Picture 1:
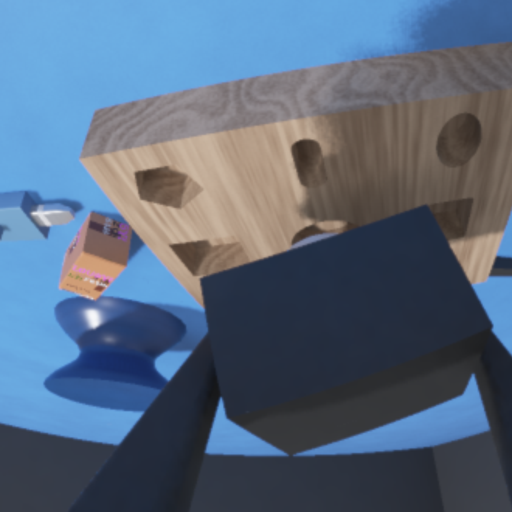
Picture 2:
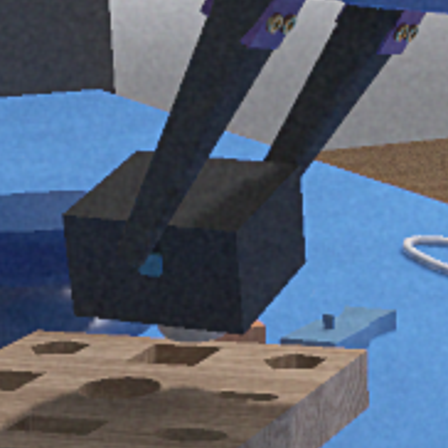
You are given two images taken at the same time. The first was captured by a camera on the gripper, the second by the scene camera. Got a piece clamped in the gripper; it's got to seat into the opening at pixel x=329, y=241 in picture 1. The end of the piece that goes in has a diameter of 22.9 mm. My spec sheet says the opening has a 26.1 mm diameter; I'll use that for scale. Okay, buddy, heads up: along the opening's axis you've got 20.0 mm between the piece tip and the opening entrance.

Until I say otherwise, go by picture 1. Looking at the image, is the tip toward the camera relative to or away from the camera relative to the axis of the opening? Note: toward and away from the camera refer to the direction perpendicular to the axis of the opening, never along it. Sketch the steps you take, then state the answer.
Picture 1: tip at [317, 258], opening at [329, 241]
Picture 2: tip at [195, 327], opening at [119, 387]
Let g be the gap along the axis, d the offset away from picture 1's camera, and s the offset to the right in picture 1
s ≈ -4.1 mm
In picture 1 it looks 4.2 mm out along the axis: 0.86 g + 0.51 d + 0.01 s = 4.2
In picture 2 it looks 24.1 mm across the axis (right is positive): -0.86 d - 0.52 s = 24.1
Solving: g = 20.1 mm, d = -25.5 mm
Answer: toward
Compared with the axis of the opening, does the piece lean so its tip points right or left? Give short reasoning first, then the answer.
Tip at [317, 258]
30 mm back along its center line: [352, 355]
If it were straight, that would be at [329, 362]
The difference has a component of 23.5 px right
At about 4.09 px/mm, that's 23.5 / 4.09 = 5.7 mm
Its tail end leans asin(5.7 / 30) = 11° that way, so its tip points left
Answer: left
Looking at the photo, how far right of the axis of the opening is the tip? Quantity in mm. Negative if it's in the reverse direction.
-4.1
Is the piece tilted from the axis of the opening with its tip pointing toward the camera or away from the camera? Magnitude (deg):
away, 4°
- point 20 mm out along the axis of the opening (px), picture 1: [335, 294]
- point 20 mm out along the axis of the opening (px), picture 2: [115, 324]
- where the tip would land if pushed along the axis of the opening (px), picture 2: [199, 391]
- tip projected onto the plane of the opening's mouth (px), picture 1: [311, 199]
